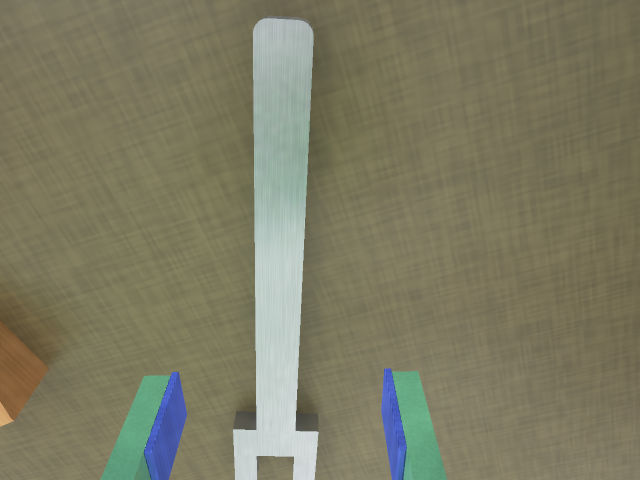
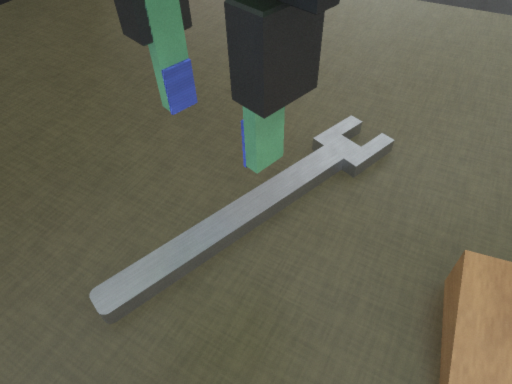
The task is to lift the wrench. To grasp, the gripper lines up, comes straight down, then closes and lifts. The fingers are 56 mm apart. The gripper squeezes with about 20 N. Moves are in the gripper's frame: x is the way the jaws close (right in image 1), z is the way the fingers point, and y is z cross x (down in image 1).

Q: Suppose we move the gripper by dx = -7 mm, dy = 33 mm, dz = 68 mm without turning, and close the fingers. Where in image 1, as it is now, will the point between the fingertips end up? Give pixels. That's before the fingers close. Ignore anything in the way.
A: (279, 328)

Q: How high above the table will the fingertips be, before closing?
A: 5 mm

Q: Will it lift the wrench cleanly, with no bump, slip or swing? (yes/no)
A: yes

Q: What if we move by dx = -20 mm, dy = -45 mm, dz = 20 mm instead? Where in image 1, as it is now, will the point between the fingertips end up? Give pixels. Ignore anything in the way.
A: (207, 215)

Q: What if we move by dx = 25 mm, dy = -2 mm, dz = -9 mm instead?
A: (374, 411)
